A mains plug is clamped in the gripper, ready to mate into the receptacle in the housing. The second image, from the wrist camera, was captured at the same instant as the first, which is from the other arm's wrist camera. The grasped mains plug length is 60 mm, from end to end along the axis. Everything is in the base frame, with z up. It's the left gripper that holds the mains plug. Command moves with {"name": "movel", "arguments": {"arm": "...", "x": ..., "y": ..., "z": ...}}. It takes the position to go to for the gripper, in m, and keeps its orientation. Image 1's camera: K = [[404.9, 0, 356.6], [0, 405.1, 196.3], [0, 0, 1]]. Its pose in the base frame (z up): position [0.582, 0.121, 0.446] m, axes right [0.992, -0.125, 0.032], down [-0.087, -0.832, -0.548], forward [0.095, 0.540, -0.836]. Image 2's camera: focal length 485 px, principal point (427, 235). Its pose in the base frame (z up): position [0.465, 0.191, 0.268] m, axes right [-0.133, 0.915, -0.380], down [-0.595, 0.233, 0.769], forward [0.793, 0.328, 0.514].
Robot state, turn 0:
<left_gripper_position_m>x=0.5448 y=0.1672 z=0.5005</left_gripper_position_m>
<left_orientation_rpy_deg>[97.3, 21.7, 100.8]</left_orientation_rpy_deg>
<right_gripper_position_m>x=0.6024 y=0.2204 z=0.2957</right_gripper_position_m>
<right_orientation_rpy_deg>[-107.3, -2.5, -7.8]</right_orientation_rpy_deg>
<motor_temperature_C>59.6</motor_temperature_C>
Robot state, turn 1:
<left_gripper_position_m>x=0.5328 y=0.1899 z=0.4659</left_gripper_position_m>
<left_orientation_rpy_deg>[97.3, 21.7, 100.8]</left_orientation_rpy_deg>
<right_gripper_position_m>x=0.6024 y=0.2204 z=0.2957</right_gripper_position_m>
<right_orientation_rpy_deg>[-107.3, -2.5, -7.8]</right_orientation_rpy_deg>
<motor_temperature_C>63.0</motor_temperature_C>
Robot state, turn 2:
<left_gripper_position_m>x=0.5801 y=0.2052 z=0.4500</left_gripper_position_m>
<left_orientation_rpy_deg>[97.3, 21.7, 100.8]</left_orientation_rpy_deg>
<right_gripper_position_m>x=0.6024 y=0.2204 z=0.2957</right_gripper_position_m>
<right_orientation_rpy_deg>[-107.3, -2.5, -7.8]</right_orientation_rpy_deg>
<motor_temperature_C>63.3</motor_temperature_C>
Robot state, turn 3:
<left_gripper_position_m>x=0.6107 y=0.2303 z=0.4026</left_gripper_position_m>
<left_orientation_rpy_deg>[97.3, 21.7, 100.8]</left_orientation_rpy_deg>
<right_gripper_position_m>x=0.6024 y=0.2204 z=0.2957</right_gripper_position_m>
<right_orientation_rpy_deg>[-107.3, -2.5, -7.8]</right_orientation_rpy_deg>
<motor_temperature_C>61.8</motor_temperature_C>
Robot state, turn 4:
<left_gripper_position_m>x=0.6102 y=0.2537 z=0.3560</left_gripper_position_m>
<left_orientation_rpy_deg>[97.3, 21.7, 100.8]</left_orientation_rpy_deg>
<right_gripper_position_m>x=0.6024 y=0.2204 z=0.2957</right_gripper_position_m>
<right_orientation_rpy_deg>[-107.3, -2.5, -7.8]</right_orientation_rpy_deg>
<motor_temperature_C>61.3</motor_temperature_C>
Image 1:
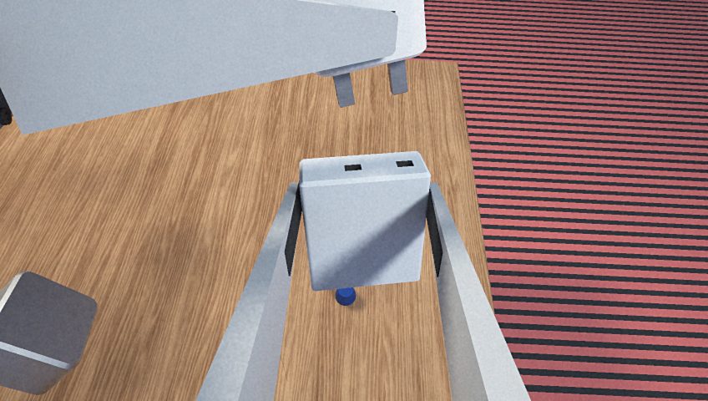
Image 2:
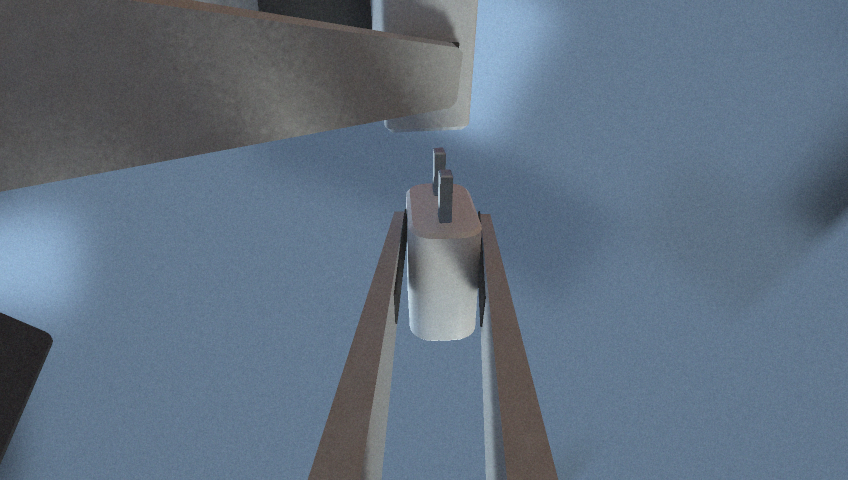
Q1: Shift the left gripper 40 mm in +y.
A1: {"name": "movel", "arguments": {"arm": "left", "x": 0.6102, "y": 0.2937, "z": 0.3560}}
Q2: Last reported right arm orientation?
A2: [-107.3, -2.5, -7.8]
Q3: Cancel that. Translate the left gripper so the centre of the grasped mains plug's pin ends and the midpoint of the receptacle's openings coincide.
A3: {"name": "movel", "arguments": {"arm": "left", "x": 0.6111, "y": 0.2343, "z": 0.3366}}
